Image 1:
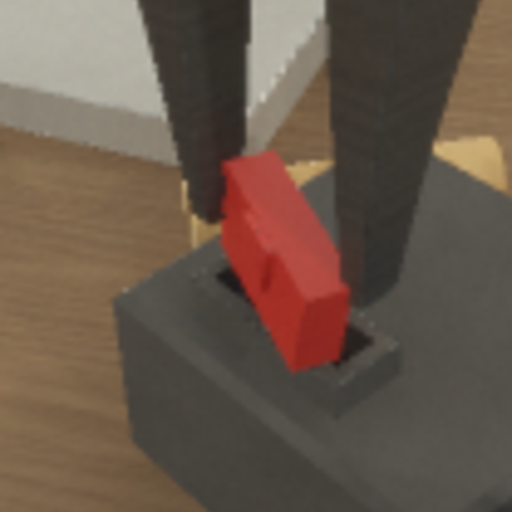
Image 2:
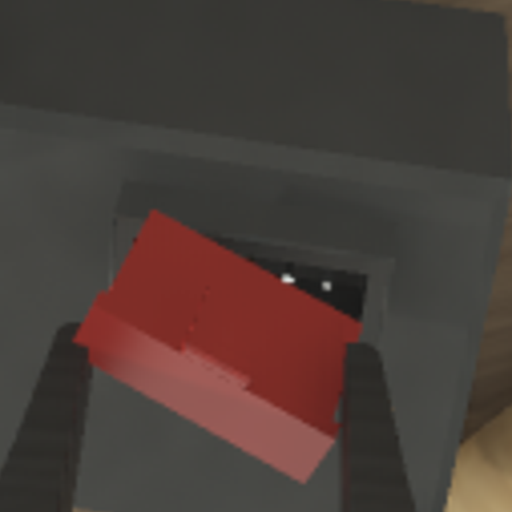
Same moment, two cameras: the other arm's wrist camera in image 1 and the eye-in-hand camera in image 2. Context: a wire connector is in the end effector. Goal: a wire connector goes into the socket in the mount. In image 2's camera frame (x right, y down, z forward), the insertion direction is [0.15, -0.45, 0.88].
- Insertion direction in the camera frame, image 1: [0.09, 0.77, 0.63]
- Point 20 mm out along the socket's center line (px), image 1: [288, 196]
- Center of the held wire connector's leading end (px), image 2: [245, 285]
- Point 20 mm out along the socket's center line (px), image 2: [222, 427]

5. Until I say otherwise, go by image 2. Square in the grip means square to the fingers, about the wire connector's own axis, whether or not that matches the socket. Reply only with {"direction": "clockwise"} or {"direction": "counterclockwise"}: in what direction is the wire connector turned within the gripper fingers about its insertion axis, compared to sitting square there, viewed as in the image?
{"direction": "clockwise"}

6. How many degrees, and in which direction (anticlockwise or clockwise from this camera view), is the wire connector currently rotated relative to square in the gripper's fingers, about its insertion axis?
21°, clockwise

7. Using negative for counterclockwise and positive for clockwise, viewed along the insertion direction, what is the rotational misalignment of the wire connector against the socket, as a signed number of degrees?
+18°
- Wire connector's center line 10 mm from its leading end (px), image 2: [216, 353]

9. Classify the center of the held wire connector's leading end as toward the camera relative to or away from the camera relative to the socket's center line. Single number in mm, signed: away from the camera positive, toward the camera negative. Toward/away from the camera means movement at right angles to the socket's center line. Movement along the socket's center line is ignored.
-2.6

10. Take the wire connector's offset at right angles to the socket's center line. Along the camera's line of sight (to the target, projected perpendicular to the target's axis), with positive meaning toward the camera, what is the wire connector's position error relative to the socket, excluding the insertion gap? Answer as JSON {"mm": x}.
{"mm": 2.6}
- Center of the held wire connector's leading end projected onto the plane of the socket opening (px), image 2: [249, 263]
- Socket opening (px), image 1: [291, 308]
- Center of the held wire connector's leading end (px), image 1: [277, 300]
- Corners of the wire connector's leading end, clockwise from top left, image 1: [220, 244], [264, 232], [338, 360], [291, 373]
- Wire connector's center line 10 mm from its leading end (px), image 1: [284, 250]
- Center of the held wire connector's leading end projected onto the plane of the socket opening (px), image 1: [277, 317]
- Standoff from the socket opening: 3.3 mm
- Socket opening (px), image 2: [247, 283]
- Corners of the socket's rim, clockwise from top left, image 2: [133, 237], [368, 274], [360, 328], [129, 291]
